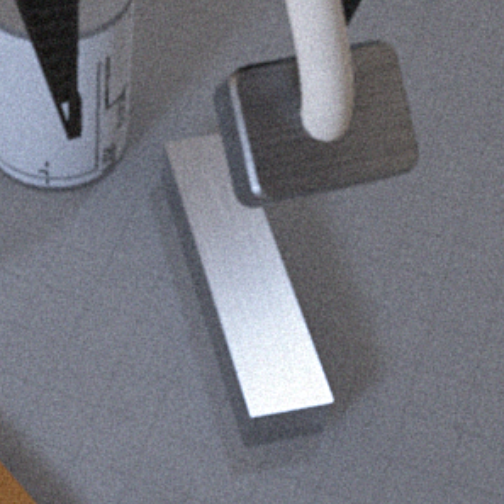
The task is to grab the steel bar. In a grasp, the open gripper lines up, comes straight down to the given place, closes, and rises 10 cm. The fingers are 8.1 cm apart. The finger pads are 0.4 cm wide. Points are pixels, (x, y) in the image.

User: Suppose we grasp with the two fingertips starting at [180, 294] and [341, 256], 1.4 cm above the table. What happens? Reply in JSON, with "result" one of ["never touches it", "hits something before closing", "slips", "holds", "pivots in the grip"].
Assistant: {"result": "holds"}
